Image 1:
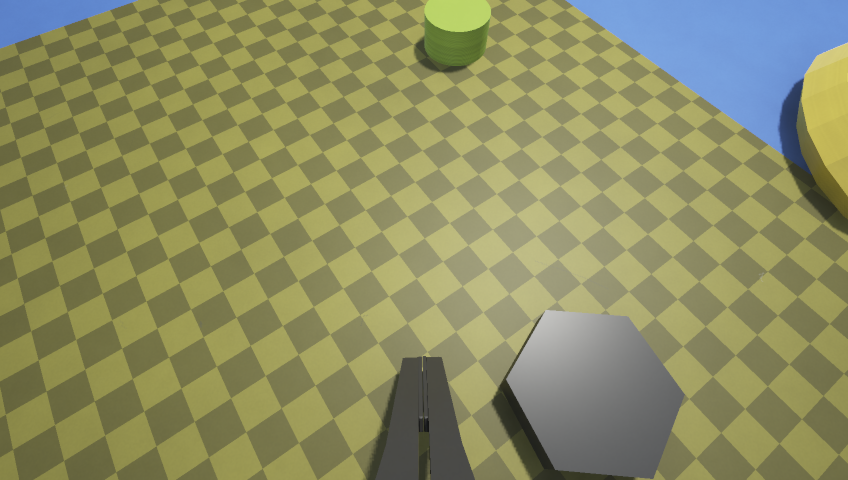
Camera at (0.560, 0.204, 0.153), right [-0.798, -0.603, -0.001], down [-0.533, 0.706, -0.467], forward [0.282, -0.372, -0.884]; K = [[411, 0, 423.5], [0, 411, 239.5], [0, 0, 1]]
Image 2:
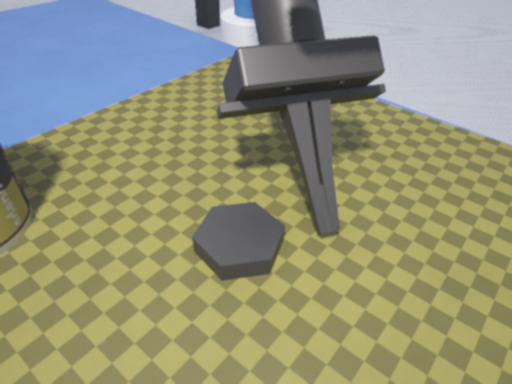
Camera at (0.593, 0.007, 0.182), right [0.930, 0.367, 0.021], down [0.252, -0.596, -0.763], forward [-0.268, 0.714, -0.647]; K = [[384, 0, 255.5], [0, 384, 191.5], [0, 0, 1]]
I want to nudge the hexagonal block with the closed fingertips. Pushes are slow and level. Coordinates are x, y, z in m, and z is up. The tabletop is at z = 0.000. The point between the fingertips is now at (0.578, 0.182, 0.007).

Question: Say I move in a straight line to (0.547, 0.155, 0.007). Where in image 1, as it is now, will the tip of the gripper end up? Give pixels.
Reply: (538, 355)

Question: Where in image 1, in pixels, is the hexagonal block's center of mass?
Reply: (587, 389)

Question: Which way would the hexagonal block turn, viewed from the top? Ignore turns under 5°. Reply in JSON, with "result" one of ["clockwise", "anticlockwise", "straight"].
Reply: {"result": "clockwise"}
